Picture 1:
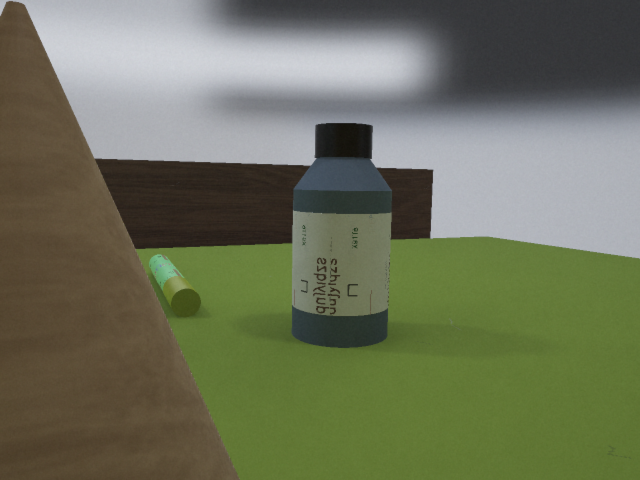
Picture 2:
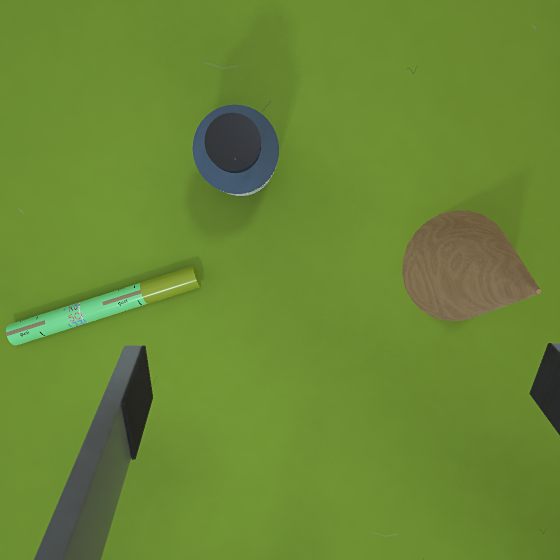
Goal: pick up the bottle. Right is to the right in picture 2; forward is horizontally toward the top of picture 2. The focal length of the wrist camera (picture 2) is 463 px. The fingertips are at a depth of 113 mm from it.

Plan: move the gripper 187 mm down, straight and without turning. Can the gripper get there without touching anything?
Yes

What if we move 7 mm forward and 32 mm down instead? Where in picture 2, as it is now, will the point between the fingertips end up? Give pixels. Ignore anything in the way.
[328, 313]

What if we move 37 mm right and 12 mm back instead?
[493, 413]
